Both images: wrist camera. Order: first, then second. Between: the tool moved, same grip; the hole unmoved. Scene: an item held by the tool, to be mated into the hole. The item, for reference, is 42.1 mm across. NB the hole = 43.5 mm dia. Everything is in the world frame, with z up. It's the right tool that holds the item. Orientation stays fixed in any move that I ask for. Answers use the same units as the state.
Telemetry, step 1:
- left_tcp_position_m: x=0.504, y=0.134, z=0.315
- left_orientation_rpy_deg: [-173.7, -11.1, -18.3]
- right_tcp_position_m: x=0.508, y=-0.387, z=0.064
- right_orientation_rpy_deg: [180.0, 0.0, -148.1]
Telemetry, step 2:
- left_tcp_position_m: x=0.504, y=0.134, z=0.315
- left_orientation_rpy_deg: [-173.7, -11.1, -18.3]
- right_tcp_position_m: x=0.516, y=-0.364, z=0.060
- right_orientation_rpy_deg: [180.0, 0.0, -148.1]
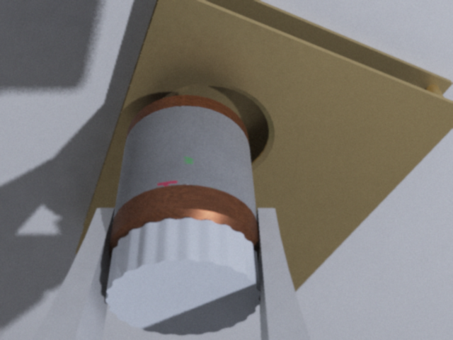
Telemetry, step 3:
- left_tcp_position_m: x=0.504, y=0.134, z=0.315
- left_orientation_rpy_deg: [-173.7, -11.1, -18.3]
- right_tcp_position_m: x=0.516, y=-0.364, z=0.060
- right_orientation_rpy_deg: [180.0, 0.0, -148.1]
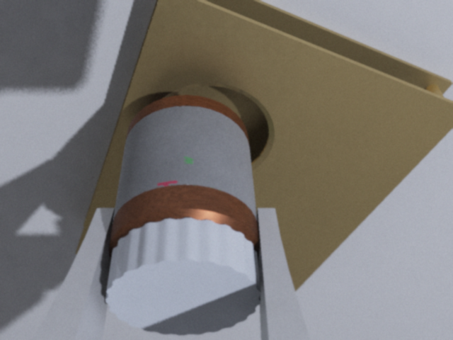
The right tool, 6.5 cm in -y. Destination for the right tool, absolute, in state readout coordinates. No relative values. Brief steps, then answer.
Now at x=0.516, y=-0.364, z=0.060
Move by x=0.000, y=-0.065, z=0.000
x: 0.516 + 0.000 = 0.516
y: -0.364 - 0.065 = -0.429
z: 0.060 + 0.000 = 0.060
Answer: x=0.516, y=-0.429, z=0.060
